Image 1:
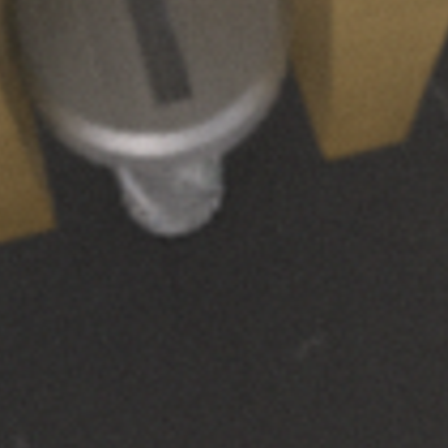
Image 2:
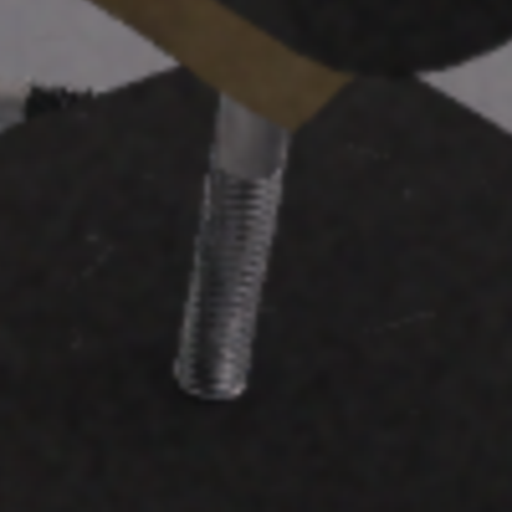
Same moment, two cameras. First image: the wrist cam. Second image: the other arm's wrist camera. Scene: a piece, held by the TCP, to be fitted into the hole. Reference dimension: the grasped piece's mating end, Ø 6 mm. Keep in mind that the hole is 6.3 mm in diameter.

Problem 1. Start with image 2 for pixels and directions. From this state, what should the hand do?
It's lined up and straight, so guide it straight in.
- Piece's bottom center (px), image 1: (172, 186)
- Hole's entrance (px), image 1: (173, 187)
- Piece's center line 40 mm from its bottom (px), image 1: (149, 18)
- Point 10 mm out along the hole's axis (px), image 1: (168, 156)
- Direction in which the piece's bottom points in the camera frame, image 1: [-0.11, 0.19, 0.98]
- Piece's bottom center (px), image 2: (209, 380)
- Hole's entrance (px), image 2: (209, 381)
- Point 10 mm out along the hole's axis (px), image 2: (226, 284)
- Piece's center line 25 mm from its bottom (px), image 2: (253, 127)
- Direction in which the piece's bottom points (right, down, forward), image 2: [-0.05, 0.77, 0.63]
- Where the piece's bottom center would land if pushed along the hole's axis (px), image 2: (209, 382)
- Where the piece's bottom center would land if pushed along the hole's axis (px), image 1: (172, 187)

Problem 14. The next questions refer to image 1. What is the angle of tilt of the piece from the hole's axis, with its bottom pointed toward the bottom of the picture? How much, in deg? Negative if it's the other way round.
0
